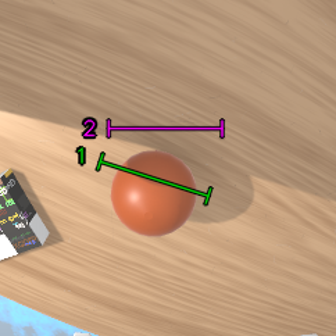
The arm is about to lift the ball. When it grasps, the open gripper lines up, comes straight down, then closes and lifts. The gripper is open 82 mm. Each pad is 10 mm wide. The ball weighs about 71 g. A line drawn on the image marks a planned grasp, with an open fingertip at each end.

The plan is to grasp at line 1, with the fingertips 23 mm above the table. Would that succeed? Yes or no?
Yes
